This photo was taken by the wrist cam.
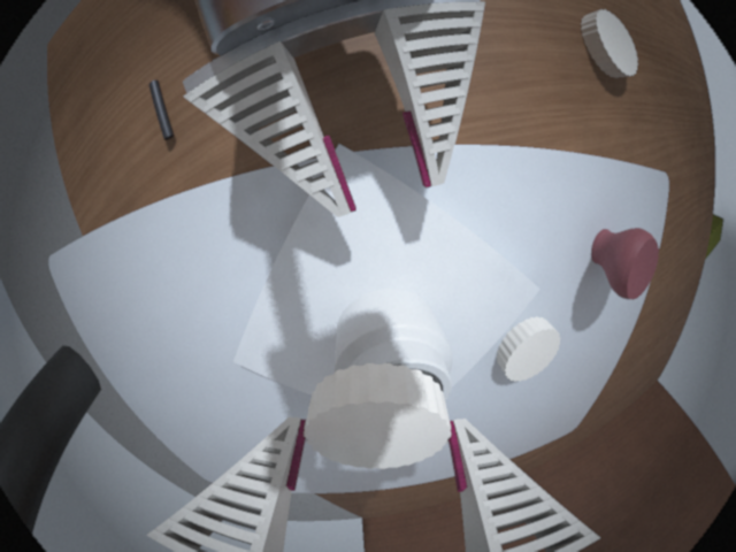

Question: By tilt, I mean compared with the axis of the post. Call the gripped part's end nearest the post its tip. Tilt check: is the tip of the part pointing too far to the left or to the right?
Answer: right
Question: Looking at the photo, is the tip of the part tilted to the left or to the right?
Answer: To the right.
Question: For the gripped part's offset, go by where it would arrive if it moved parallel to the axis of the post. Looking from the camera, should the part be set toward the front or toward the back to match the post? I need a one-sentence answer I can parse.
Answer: It should be set toward the back.
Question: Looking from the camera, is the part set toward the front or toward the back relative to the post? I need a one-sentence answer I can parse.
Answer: It is set toward the front.
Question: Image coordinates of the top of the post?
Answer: (400, 398)
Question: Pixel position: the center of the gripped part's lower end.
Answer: (377, 408)
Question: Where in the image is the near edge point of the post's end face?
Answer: (396, 363)
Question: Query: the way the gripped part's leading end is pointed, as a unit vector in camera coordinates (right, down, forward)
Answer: [0.02, -0.44, 0.90]
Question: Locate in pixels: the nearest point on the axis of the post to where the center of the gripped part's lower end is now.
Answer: (403, 411)
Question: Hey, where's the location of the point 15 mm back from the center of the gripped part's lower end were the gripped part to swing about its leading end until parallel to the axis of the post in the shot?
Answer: (381, 439)
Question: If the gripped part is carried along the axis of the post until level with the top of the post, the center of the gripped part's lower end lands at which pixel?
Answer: (376, 395)
